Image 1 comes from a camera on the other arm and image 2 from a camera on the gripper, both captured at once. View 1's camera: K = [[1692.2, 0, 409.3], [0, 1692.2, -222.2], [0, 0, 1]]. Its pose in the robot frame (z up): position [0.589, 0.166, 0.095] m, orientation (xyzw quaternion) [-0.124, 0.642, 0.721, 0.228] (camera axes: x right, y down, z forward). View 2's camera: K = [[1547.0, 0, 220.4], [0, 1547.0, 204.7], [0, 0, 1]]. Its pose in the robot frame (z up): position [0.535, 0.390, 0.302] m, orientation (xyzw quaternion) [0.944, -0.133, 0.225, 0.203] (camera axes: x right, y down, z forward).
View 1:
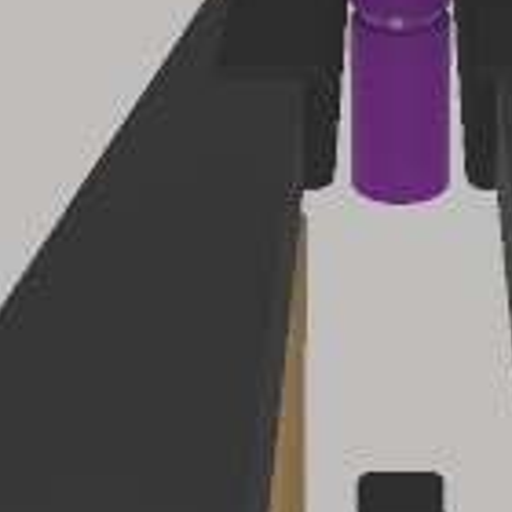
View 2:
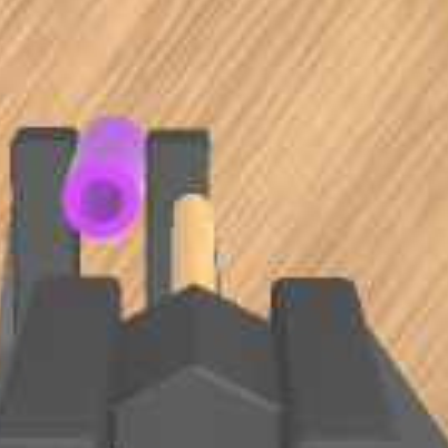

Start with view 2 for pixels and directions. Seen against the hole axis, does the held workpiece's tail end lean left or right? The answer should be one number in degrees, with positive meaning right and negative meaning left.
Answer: 1
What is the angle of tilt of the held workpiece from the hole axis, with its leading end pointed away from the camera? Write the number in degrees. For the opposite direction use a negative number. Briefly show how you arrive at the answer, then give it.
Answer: Leading end at [192, 212]
50 mm back along its center line: [195, 439]
If it were straight, that would be at [189, 389]
The difference has a component of 50.6 px away from the camera
At about 11.09 px/mm, that's 50.6 / 11.09 = 4.6 mm
Its tail end leans asin(4.6 / 50) = 5° that way, so its leading end points toward the camera
Answer: -5
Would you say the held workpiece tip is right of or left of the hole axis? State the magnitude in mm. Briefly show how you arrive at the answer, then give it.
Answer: Leading end at [192, 212], hole at [100, 201]
Gap along the axis ≈ 3.8 mm
Pushed straight in, it lands at [193, 203]
Its miss has a component of 92.0 px right
Scale that way ≈ 8.65 px/mm
Offset = 92.0 / 8.65 = 10.6 mm
Answer: 10.6 mm right
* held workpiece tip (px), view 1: [282, 218]
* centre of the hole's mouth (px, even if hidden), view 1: [400, 180]
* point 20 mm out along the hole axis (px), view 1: [399, 376]
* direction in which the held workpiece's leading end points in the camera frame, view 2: [-0.02, -0.37, 0.93]
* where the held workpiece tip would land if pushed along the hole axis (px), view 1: [281, 180]
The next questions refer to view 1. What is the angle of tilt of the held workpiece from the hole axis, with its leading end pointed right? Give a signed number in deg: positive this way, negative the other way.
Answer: 1
